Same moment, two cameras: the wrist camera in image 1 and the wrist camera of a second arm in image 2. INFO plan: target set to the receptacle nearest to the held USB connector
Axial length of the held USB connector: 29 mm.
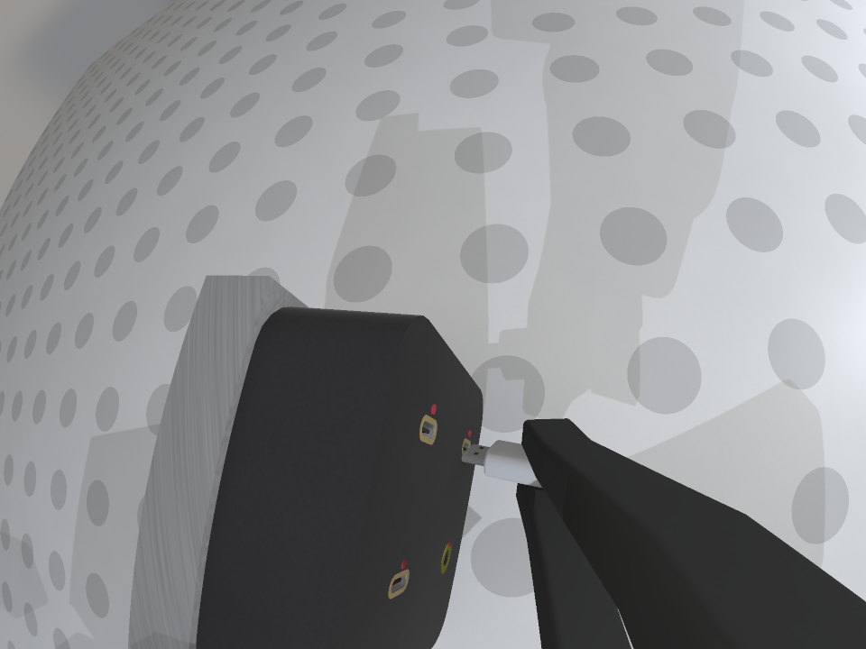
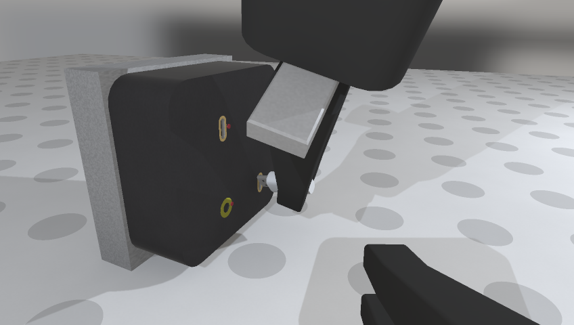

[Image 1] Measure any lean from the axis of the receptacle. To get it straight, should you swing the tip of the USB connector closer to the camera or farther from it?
closer
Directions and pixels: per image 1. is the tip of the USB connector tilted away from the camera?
yes
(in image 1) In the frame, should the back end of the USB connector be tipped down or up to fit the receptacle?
up
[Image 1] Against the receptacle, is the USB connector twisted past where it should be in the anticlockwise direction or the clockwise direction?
anticlockwise
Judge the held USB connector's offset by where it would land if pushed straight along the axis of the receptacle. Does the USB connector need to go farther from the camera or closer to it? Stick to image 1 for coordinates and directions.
Farther from the camera, by 1.6 mm.
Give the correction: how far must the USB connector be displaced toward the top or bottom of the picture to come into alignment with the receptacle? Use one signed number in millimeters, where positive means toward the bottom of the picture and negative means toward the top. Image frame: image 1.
-1.0 mm
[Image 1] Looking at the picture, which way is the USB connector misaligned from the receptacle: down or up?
Down
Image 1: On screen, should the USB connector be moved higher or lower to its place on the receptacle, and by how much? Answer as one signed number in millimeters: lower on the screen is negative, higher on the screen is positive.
+1.0 mm
